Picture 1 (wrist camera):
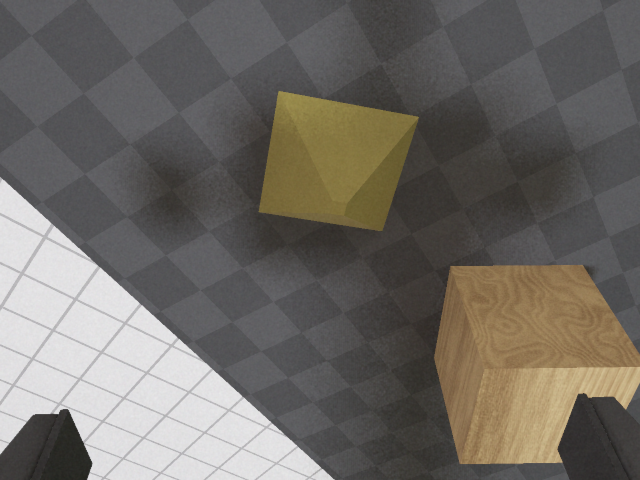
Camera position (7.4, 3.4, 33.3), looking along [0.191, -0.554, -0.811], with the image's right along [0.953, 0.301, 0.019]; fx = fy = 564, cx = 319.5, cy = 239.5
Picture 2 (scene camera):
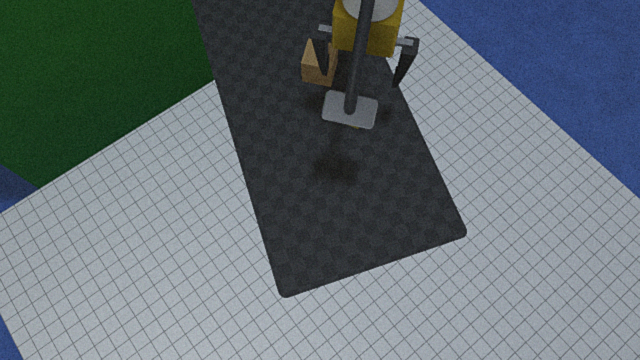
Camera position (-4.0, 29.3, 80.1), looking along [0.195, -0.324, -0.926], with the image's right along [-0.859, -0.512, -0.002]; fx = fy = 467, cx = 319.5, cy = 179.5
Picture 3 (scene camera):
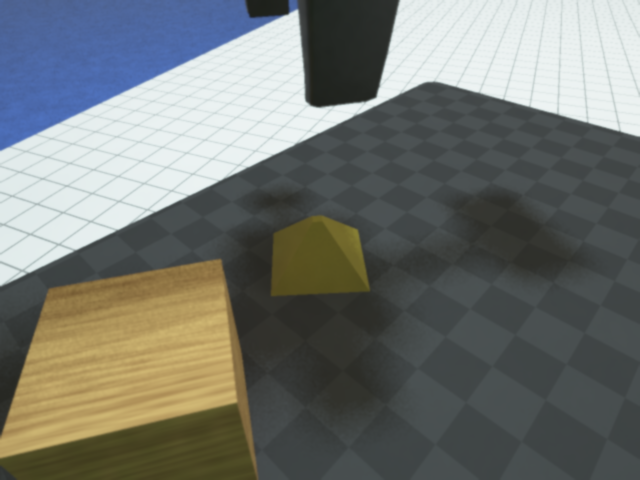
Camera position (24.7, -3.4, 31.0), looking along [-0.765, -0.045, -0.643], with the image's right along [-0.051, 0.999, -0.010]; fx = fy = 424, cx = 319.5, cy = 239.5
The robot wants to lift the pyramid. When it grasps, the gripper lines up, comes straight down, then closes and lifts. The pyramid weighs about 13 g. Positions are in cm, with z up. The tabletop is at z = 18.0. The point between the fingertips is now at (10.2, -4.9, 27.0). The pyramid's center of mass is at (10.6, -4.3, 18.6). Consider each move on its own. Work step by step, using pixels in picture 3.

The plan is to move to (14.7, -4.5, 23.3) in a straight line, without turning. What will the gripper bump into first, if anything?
Path of the gripper's tip: (295, 47) to (300, 221)
Height above the table: 9.0 cm to 5.3 cm
Nothing is in the way.
Answer: Nothing

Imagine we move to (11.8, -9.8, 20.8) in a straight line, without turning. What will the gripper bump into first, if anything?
Path of the gripper's tip: (295, 47) to (176, 223)
Height above the table: 9.0 cm to 2.8 cm
After 5.8 cm, a finger hits the cube at (221, 260).
Answer: The cube
